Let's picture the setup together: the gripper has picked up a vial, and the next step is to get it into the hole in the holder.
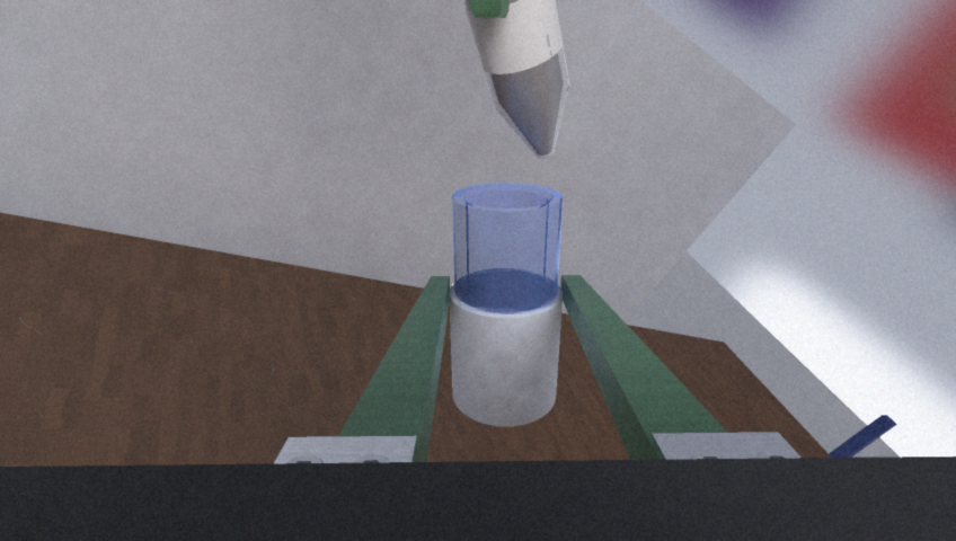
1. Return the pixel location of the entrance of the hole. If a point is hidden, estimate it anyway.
(507, 195)
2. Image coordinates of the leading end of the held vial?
(545, 153)
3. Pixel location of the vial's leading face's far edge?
(544, 149)
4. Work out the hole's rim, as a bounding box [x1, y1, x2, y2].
[466, 186, 549, 207]
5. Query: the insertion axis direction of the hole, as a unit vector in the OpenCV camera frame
[0.00, 0.91, 0.41]
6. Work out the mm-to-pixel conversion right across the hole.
4.0
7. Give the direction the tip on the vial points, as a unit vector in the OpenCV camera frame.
[0.29, 0.68, 0.67]
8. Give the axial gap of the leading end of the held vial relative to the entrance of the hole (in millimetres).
8 mm
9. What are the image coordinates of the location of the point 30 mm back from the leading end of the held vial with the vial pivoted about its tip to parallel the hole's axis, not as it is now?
(550, 31)
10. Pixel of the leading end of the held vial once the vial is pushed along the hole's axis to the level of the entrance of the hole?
(543, 181)
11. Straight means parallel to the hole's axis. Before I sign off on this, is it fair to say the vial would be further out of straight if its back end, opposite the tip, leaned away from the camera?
No
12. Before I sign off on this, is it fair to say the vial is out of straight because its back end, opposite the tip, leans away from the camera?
No
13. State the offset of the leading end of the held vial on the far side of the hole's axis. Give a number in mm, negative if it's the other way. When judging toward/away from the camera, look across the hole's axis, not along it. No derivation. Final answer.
16
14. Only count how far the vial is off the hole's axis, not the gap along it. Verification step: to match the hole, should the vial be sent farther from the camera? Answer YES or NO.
NO
